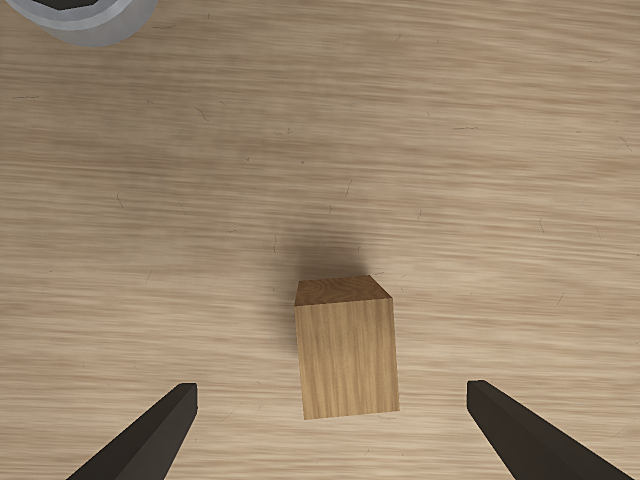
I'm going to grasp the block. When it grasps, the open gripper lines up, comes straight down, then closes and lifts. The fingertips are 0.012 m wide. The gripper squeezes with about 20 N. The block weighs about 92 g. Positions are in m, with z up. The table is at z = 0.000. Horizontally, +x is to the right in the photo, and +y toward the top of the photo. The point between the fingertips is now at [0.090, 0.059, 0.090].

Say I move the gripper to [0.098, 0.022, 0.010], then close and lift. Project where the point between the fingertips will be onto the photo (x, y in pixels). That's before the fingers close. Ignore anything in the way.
[337, 378]

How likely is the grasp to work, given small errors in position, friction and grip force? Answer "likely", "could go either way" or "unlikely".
could go either way

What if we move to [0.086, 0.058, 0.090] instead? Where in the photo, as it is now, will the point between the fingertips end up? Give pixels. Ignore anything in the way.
[323, 398]

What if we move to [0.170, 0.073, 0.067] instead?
[506, 332]
